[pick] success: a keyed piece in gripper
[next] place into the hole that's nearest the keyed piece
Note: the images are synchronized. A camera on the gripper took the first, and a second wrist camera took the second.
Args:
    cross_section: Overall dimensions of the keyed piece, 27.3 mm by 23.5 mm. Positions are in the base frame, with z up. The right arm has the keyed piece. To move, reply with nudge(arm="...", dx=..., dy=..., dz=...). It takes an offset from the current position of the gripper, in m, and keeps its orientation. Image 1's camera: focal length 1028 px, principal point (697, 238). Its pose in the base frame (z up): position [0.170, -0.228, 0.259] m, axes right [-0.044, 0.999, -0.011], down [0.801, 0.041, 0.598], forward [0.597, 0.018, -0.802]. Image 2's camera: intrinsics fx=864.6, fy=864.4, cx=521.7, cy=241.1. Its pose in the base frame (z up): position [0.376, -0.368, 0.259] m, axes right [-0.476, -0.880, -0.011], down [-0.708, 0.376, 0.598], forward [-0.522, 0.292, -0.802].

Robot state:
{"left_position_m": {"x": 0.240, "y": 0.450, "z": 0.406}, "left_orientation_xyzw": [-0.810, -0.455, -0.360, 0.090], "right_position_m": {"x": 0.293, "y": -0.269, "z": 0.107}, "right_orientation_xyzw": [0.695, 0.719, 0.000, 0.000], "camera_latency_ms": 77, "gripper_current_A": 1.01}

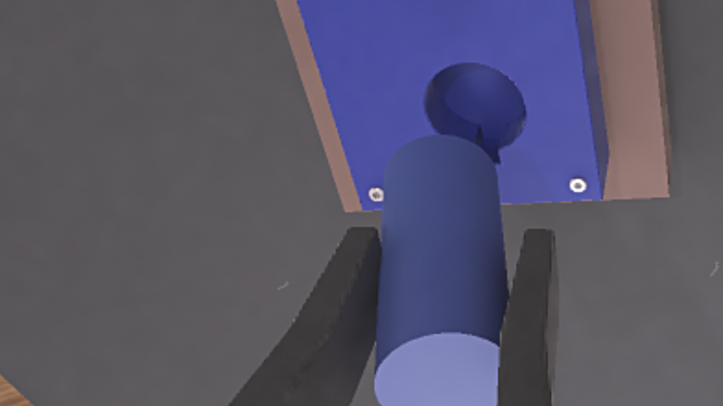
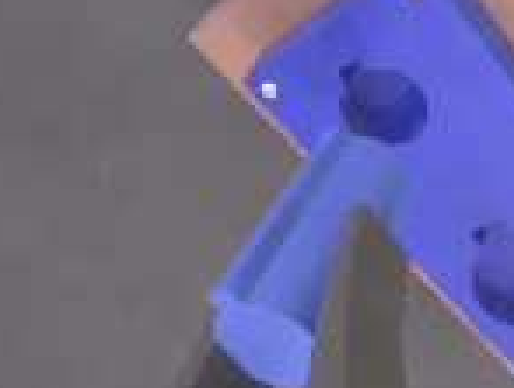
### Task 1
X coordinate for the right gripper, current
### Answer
0.293

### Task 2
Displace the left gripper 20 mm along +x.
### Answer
nudge(arm="left", dx=0.020, dy=0.000, dz=0.000)
